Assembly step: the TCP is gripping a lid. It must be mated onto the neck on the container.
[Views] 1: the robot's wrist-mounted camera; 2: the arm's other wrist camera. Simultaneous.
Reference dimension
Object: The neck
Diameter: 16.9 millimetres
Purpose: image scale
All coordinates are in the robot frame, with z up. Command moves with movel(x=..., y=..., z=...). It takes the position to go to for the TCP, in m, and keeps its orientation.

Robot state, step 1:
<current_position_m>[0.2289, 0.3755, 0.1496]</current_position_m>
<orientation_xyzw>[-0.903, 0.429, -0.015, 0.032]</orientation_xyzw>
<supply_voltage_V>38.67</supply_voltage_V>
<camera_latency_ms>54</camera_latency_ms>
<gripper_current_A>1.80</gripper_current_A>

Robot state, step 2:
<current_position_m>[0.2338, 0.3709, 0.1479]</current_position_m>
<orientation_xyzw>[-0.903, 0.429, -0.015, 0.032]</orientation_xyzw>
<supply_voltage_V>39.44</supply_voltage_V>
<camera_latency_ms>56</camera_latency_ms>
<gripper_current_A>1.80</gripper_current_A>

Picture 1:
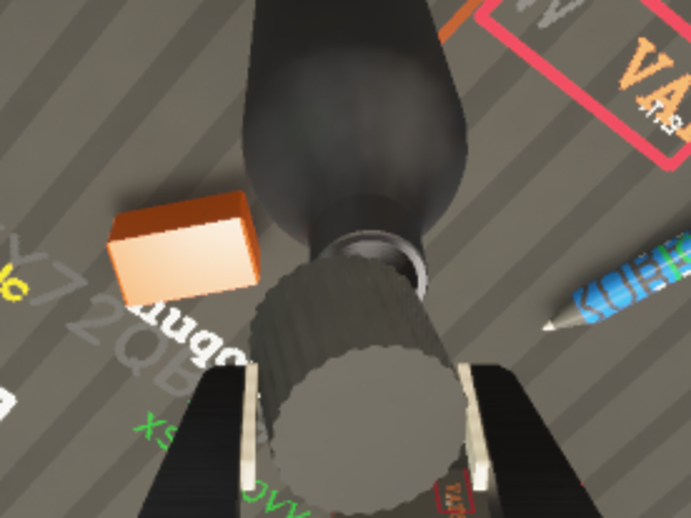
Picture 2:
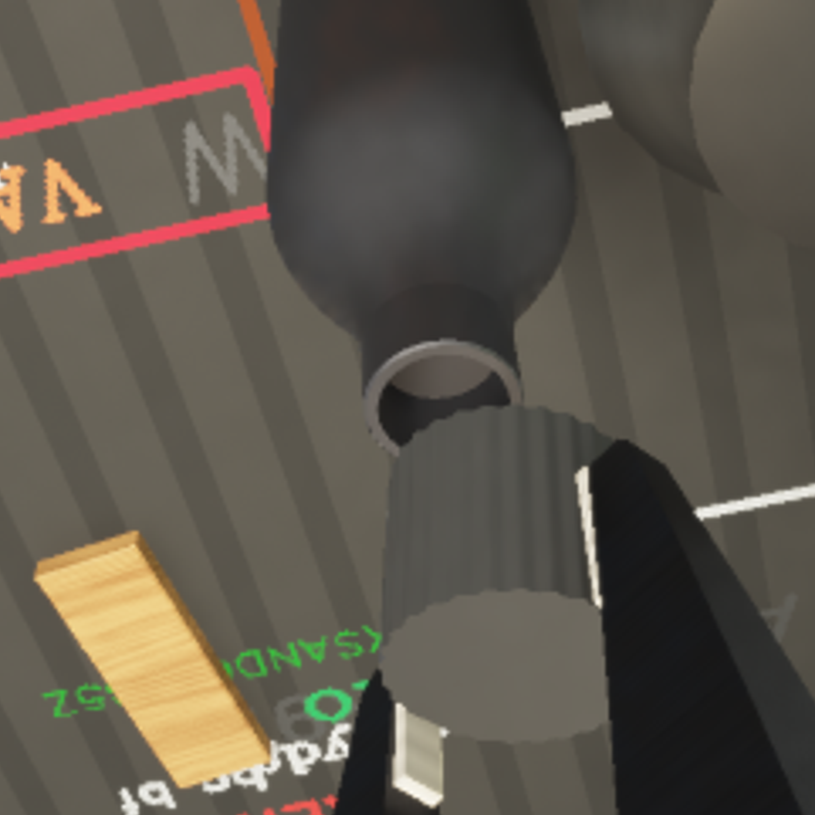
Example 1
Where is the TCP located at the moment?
[0.2338, 0.3709, 0.1479]
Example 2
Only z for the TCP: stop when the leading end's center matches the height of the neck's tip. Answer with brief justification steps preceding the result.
Now at [0.2338, 0.3709, 0.1479]
Move by [0.0000, 0.0000, -0.0143]
x: 0.2338 + 0.0000 = 0.2338
y: 0.3709 + 0.0000 = 0.3709
z: 0.1479 - 0.0143 = 0.1336
Answer: movel(x=0.2338, y=0.3709, z=0.1336)
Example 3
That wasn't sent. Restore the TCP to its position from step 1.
movel(x=0.2289, y=0.3755, z=0.1496)
